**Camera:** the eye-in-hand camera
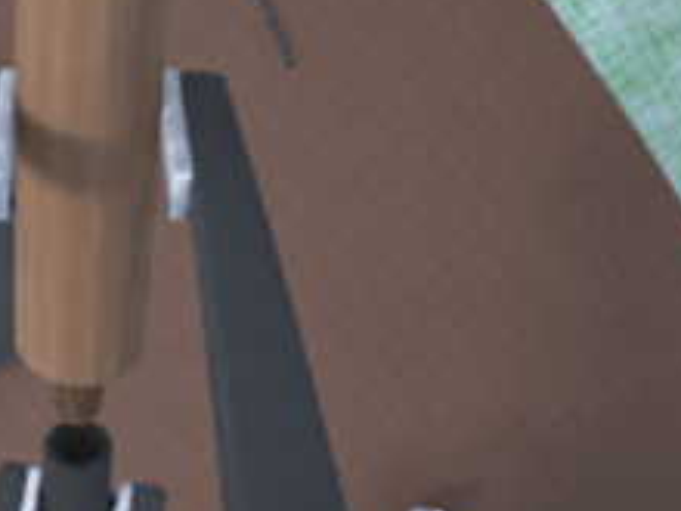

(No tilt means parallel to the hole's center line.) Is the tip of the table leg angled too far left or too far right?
Too far left
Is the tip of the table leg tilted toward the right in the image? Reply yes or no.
no
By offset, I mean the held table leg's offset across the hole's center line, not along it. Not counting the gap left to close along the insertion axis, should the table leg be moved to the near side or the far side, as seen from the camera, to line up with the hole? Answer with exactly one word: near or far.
near
